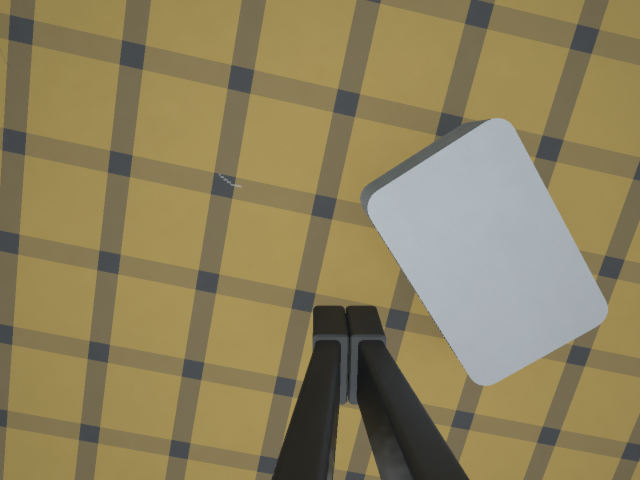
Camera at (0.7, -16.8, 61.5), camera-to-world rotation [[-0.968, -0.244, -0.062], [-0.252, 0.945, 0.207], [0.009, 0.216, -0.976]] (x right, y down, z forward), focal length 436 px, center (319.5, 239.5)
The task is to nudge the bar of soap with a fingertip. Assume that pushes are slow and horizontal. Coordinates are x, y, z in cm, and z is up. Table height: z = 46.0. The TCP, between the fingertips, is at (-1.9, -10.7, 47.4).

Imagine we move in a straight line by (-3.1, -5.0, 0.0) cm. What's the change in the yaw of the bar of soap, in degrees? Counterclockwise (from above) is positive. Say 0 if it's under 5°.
-34

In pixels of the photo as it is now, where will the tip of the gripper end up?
(476, 221)

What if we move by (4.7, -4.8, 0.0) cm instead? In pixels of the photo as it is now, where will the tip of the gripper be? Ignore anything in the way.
(240, 165)
